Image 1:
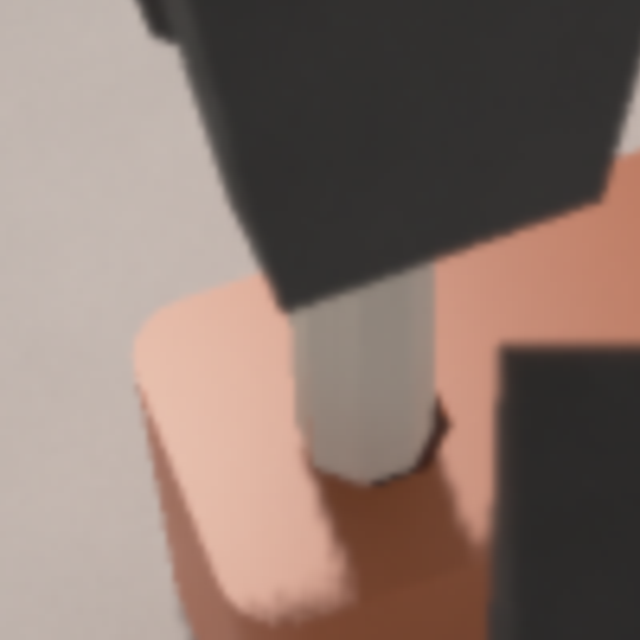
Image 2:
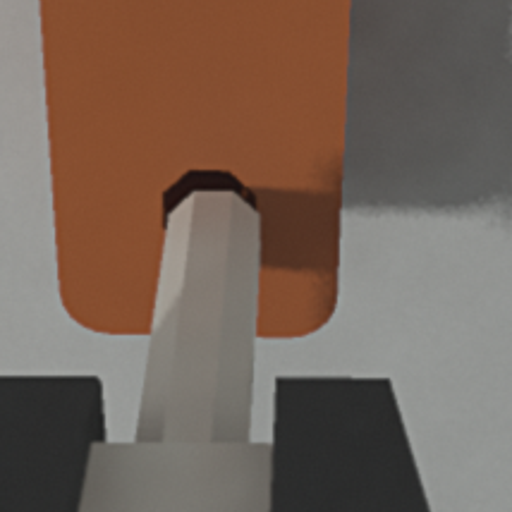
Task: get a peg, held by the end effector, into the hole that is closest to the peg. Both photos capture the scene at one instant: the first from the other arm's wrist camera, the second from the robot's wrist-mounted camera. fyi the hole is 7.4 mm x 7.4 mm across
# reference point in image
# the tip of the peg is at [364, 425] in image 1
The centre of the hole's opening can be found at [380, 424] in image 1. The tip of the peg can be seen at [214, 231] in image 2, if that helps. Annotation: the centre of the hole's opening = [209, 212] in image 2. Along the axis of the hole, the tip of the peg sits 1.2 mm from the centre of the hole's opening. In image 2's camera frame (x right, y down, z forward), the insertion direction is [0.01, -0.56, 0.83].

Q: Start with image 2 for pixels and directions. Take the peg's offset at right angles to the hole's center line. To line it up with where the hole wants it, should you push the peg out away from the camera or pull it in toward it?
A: Pull in
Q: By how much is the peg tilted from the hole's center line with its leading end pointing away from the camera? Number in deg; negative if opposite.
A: 1.5
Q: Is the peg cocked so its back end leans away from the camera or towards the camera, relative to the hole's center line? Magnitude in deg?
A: 1.5 degrees towards
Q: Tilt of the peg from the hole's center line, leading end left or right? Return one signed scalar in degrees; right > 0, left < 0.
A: 0.1
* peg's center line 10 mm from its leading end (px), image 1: [361, 324]
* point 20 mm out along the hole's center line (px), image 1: [366, 215]
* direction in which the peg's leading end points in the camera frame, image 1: [0.01, 0.58, 0.82]
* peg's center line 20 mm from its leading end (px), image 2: [200, 369]
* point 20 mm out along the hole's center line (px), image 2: [194, 352]
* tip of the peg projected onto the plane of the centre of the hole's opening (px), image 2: [215, 224]
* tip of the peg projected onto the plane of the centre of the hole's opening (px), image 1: [365, 436]
